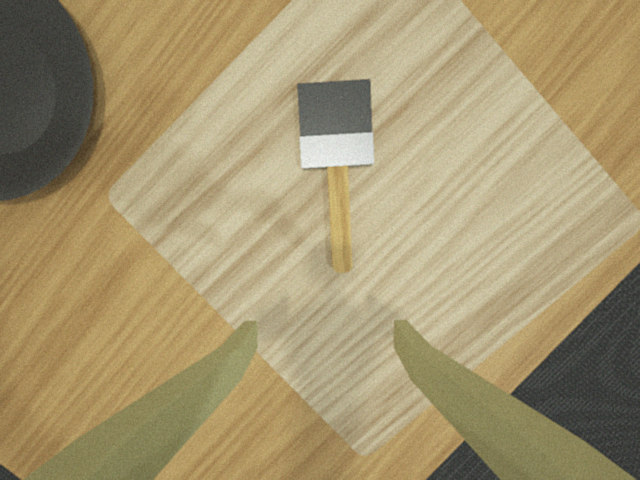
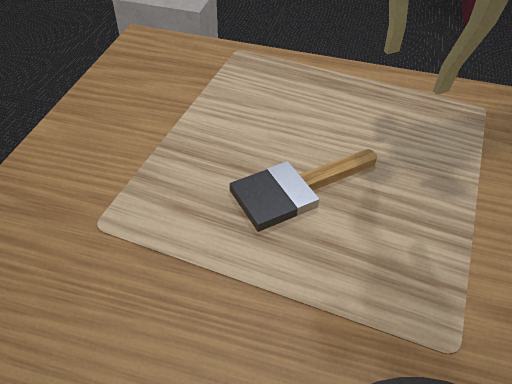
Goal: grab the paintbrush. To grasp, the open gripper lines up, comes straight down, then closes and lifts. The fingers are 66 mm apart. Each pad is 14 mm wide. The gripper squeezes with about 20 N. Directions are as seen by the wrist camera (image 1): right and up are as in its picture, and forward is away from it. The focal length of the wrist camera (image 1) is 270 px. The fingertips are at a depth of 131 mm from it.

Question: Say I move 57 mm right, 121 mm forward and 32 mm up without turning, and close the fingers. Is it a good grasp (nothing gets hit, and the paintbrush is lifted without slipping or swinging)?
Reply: No.
